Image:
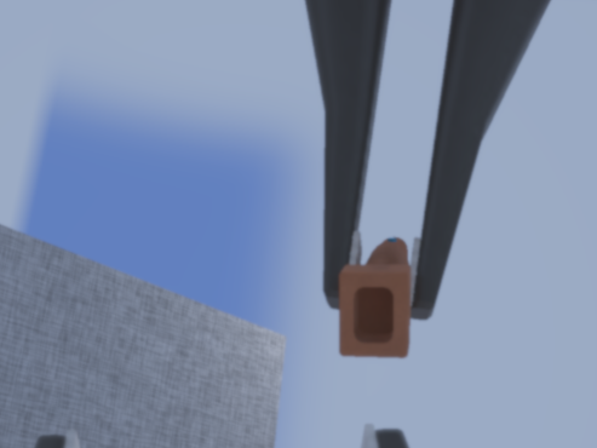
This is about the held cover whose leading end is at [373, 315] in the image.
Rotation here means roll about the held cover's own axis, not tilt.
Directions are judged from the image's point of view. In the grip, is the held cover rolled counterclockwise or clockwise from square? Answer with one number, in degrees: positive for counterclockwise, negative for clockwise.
7
